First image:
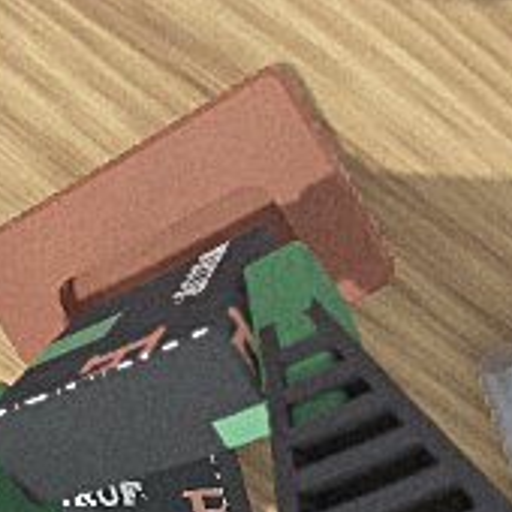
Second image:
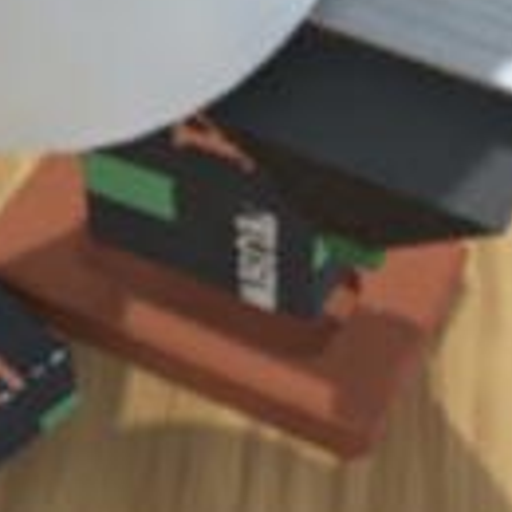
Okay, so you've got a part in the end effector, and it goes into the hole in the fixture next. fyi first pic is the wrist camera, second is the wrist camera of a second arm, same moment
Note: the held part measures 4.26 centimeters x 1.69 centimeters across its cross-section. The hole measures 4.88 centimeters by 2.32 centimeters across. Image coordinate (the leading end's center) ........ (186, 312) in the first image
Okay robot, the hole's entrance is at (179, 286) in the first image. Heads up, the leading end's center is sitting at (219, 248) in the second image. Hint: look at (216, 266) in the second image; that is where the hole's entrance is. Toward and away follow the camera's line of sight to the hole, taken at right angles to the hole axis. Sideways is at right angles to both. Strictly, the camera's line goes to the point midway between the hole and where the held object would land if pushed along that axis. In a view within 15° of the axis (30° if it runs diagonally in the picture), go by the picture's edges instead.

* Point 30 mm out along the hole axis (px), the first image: (140, 356)
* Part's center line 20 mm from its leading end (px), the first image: (155, 365)
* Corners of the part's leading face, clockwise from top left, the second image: (136, 180), (351, 258), (311, 323), (90, 238)
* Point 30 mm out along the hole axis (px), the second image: (222, 143)
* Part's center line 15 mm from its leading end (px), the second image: (217, 185)
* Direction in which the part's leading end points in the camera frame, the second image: [0.03, 0.64, 0.77]
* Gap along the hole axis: 8.6 mm
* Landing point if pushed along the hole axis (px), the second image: (218, 281)
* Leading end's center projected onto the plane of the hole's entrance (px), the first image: (195, 294)
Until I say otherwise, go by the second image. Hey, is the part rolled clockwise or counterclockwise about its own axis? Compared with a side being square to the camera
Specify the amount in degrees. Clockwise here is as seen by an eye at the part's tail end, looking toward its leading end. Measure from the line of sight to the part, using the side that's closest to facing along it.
29° clockwise
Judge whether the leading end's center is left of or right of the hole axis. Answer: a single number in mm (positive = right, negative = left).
0.4
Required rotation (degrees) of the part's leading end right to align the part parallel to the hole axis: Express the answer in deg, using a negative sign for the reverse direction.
-3
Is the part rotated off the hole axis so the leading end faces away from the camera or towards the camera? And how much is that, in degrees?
1° towards
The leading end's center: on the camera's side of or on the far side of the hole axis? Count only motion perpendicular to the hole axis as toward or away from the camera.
Camera's side
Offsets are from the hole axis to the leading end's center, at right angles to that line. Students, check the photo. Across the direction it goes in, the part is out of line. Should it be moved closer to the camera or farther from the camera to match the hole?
Farther
